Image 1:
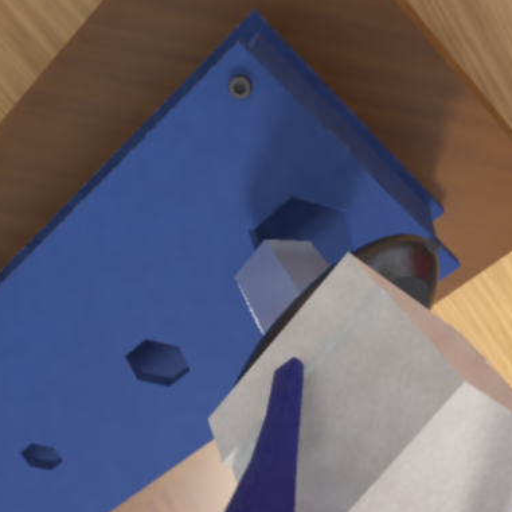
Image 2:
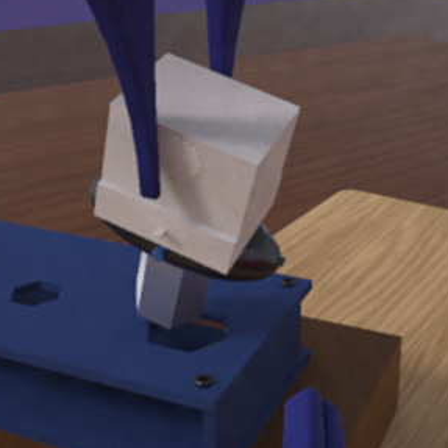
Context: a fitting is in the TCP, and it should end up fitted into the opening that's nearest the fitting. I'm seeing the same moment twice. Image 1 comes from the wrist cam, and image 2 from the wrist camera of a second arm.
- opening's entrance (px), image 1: [304, 245]
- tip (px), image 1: [279, 275]
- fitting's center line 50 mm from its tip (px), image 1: [386, 443]
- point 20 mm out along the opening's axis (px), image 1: [300, 303]
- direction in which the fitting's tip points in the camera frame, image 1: [-0.37, -0.44, 0.82]
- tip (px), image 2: [168, 302]
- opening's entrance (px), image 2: [188, 327]
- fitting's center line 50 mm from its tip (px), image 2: [199, 153]
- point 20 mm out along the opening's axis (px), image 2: [185, 257]
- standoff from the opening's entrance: 5.6 mm
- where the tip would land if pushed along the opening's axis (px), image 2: [169, 321]
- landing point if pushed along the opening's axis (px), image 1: [281, 259]

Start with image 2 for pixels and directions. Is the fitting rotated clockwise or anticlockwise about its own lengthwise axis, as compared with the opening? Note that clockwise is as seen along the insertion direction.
anticlockwise

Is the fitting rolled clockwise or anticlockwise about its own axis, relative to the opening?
anticlockwise

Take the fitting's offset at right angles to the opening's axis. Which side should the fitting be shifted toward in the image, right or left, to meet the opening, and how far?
Right, 5.0 mm

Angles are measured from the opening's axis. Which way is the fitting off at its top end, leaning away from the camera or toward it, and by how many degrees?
Toward the camera, 20°

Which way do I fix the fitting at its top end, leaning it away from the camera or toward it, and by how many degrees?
Away from the camera, 20°

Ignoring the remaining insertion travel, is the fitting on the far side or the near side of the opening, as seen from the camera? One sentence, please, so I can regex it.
It is on the far side.

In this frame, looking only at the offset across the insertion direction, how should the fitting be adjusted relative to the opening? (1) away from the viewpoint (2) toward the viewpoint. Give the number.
2

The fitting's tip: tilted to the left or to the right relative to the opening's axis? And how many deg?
left, 10°

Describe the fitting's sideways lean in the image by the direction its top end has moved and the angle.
Right, 10°
